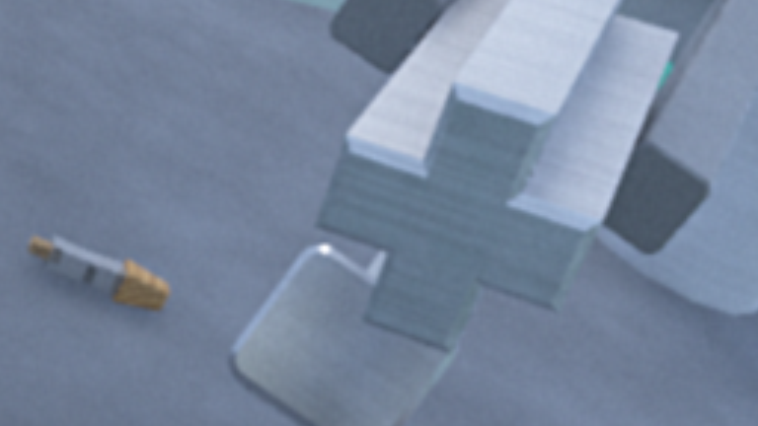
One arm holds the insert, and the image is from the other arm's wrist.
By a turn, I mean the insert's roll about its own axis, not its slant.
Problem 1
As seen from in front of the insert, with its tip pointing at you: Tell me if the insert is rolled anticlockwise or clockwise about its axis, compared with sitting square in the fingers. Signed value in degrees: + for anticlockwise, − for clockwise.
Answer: 15.0

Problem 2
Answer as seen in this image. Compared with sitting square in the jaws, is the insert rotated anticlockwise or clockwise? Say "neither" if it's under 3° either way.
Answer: anticlockwise

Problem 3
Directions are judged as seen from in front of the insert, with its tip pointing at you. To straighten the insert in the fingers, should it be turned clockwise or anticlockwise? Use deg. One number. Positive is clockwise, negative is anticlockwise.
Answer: 15.0

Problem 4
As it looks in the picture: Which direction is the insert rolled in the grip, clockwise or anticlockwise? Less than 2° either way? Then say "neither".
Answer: anticlockwise
